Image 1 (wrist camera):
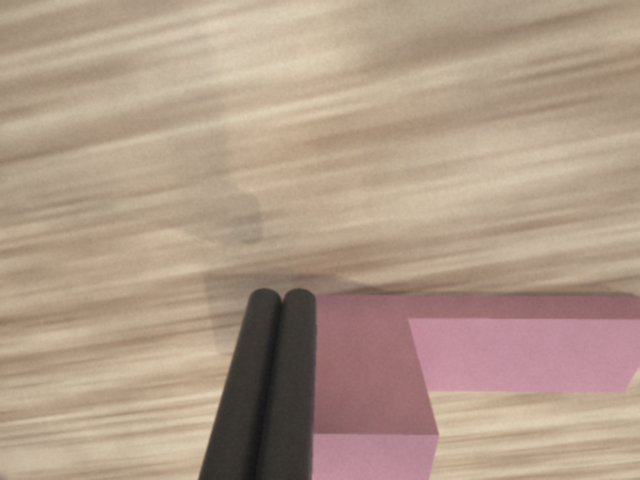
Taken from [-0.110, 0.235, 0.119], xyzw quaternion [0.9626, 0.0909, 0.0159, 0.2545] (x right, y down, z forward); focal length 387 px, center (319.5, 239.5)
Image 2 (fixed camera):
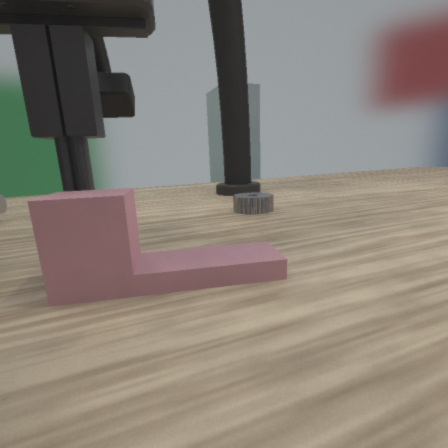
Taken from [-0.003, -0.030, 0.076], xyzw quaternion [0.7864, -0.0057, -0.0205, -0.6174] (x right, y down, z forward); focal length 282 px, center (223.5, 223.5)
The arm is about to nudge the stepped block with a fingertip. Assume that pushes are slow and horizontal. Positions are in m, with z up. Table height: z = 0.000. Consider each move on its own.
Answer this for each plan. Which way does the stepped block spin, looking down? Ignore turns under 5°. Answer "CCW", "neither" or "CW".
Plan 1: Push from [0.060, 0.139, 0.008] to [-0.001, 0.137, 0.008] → neither
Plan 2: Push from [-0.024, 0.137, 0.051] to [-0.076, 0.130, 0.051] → neither
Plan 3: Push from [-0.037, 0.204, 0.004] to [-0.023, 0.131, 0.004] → CW
